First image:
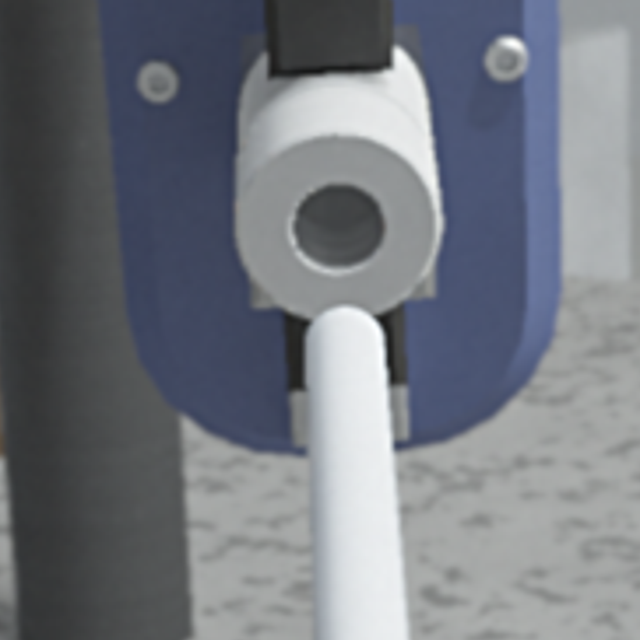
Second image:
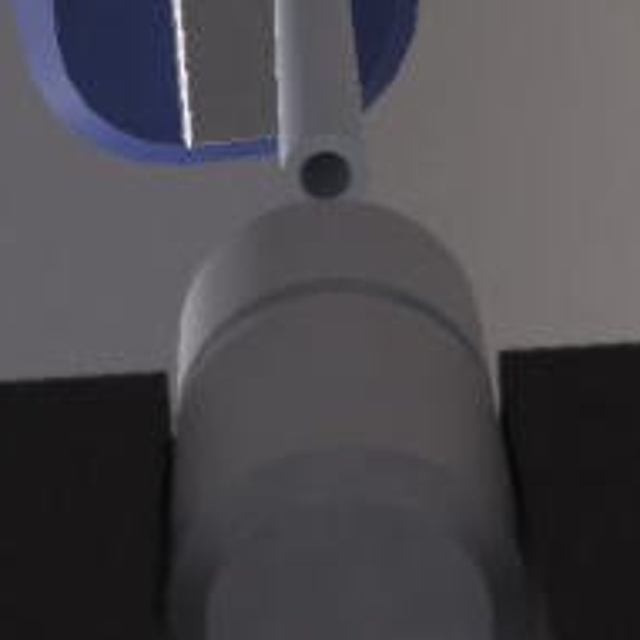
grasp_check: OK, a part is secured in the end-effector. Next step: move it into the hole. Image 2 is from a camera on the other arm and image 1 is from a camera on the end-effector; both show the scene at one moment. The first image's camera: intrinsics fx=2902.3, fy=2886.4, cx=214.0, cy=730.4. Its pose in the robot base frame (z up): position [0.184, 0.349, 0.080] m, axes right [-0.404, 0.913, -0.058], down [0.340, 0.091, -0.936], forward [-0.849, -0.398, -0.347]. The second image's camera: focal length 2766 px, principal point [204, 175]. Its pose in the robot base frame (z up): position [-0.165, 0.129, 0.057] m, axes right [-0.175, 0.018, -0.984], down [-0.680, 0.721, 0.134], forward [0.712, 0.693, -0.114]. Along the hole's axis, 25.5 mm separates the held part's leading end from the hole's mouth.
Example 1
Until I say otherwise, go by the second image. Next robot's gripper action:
It's lined up and straight, so slide it straight in.
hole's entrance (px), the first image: [338, 228]
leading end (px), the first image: [343, 343]
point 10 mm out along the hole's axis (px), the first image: [340, 269]
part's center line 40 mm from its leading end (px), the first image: [355, 564]
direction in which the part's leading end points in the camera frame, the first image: [0.02, -0.50, 0.87]
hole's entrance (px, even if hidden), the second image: [330, 334]
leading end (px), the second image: [325, 175]
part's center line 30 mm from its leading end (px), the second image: [314, 34]
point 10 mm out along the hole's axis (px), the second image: [325, 267]
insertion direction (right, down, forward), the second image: [-0.01, 0.37, -0.93]
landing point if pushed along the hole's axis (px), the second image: [336, 334]
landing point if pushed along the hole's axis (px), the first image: [338, 232]
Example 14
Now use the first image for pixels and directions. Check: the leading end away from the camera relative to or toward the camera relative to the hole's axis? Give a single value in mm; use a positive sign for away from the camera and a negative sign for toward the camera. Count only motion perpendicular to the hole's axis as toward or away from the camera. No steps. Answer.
0.4
